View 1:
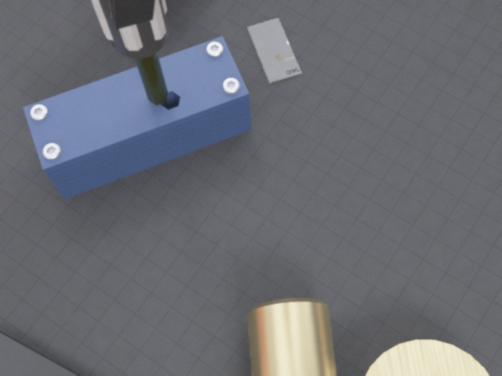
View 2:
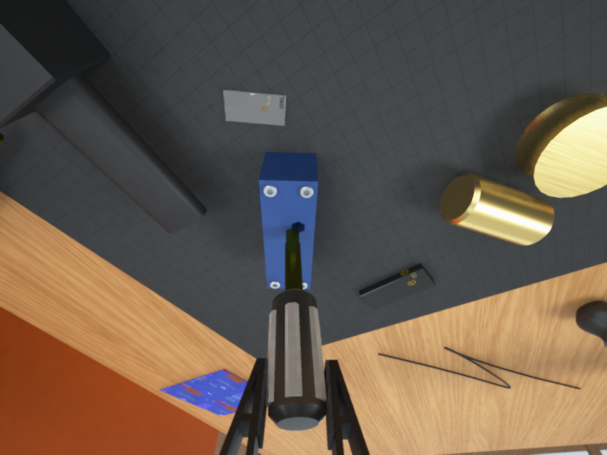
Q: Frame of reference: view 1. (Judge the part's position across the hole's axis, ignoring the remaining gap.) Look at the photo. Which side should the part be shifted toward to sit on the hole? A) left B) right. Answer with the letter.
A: B
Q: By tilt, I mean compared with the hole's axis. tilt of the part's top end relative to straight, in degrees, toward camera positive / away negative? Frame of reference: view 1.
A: +3°
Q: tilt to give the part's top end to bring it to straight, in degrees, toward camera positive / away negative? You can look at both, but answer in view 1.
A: -3°
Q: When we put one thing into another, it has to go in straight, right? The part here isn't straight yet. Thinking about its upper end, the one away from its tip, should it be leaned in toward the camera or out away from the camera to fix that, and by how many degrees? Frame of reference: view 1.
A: Out away from the camera, 3 degrees.
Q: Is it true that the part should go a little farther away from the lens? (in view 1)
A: No
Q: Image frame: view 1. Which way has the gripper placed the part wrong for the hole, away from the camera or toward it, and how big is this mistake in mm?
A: Away from the camera, 2.8 mm.
